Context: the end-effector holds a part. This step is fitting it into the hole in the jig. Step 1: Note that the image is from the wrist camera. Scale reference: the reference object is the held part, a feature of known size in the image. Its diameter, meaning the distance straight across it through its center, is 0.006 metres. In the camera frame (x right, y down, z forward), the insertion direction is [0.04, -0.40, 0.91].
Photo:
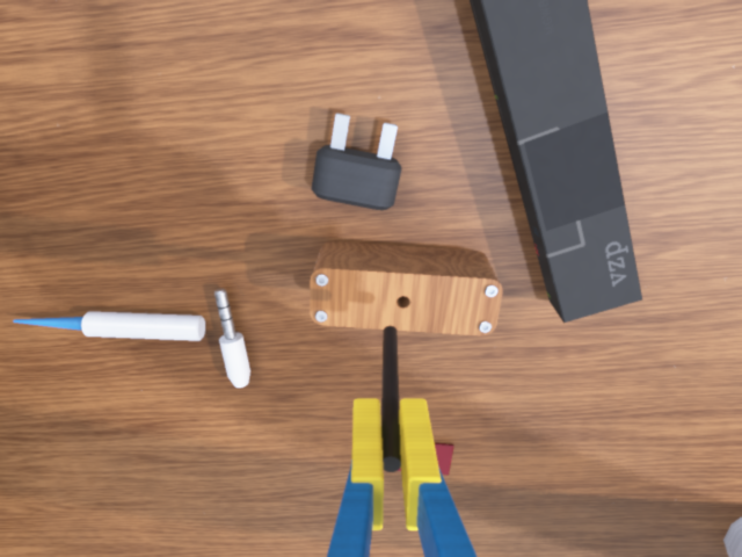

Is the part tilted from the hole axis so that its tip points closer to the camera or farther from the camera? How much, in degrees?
1° closer
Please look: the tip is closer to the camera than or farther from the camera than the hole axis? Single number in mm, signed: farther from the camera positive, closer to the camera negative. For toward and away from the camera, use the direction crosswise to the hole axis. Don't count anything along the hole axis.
-0.5
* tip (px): (390, 331)
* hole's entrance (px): (403, 302)
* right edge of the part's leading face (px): (397, 331)
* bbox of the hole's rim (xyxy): [396, 296, 409, 308]
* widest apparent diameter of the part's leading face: 14 px
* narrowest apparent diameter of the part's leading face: 12 px
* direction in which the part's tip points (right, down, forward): [0.05, -0.43, 0.90]
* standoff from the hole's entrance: 27.9 mm
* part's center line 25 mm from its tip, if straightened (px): (390, 365)
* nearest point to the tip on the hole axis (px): (405, 332)
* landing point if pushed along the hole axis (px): (389, 302)
